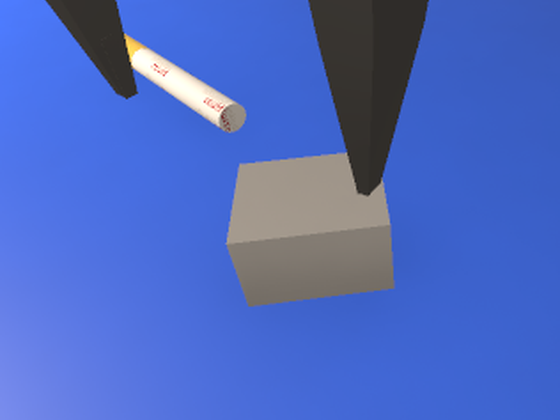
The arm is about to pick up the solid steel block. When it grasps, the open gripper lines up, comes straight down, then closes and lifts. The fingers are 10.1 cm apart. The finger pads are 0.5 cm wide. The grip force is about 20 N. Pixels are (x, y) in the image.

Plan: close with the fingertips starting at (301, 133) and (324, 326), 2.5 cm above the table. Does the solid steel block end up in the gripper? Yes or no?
Yes
